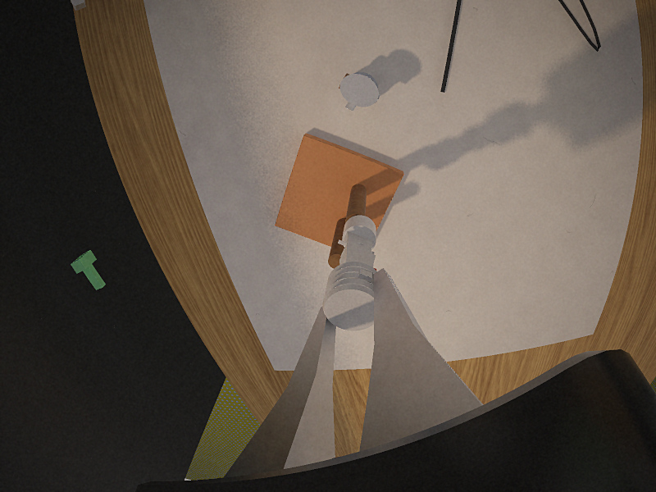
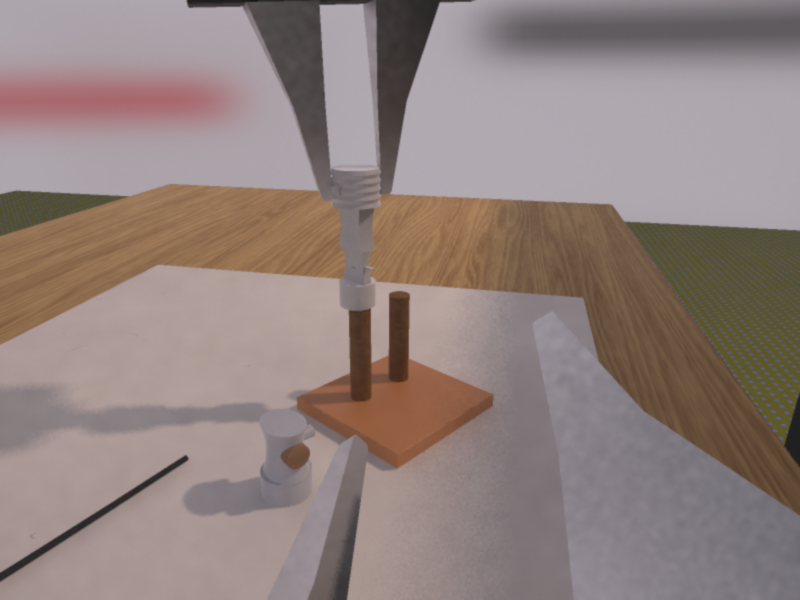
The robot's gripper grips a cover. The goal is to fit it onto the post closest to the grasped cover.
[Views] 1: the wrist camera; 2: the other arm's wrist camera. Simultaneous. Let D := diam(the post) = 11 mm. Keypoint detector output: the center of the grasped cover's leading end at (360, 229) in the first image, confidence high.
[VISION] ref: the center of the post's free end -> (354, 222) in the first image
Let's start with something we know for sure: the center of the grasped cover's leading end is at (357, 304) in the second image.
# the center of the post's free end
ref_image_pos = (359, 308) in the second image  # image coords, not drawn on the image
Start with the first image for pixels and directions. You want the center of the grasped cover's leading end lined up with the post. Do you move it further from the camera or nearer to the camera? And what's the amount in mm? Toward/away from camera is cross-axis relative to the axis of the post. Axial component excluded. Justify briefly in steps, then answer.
The first image: leading end at (360, 229), post at (354, 222)
The second image: leading end at (357, 304), post at (359, 308)
Let g be the gap along the axis, d the offset away from the first image's camera, and s the offset to the right in the first image
s ≈ 3.2 mm
In the first image it looks 3.3 mm out along the axis: 0.45 g + 0.89 d - 0.02 s = 3.3
In the second image it looks 2.2 mm out along the axis: 0.93 g + 0.32 d + 0.19 s = 2.2
Solving: g = 0.5 mm, d = 3.5 mm
=> 3.5 mm nearer
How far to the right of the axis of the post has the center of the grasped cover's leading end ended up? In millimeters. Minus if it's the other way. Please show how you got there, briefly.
Leading end at (360, 229), post at (354, 222)
Gap along the axis ≈ 0.5 mm
Pushed straight on, it lands at (360, 228)
Its miss has a component of 5.8 px to the right
Scale that way ≈ 1.79 px/mm
Offset = 5.8 / 1.79 = 3.2 mm
=> +3.2
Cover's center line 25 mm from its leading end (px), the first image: (357, 253)
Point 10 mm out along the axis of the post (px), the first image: (353, 231)
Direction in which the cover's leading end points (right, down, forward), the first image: [0.12, -0.50, 0.86]
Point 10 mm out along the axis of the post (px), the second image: (359, 289)
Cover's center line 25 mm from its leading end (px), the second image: (356, 256)
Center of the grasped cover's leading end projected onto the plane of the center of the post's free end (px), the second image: (357, 305)
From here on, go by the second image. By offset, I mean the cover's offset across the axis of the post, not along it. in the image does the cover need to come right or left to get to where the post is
right
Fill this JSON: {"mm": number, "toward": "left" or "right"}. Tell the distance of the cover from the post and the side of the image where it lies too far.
{"mm": 1.0, "toward": "left"}
